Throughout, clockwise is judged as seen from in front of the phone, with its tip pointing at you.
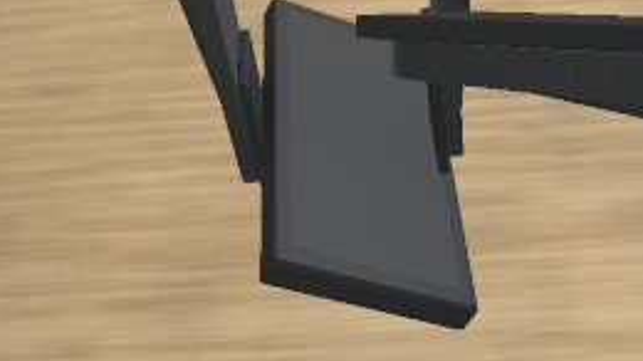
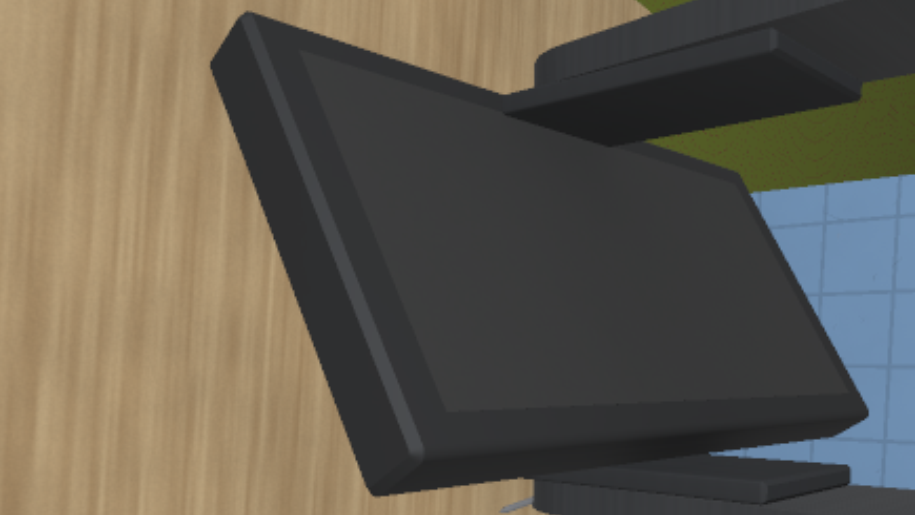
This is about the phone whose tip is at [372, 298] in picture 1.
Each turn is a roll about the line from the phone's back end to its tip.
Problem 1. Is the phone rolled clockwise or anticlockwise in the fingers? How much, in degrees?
31° clockwise

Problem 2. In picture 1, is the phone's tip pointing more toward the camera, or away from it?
Toward

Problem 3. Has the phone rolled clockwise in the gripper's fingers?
Yes
